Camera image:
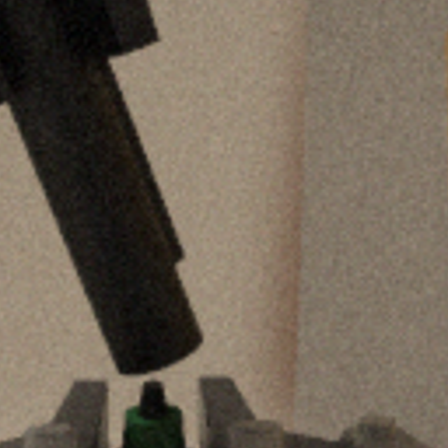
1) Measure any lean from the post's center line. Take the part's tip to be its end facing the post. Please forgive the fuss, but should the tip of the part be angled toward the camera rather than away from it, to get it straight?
No
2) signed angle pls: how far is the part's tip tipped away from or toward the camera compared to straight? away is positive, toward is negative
-2°
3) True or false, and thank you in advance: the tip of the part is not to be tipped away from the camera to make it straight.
False
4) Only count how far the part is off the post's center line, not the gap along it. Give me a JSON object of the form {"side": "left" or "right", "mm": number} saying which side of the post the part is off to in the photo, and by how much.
{"side": "right", "mm": 1.3}
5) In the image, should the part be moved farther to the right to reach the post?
No
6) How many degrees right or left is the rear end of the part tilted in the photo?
20° left.
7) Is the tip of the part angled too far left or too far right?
Too far right
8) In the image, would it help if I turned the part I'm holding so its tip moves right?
No
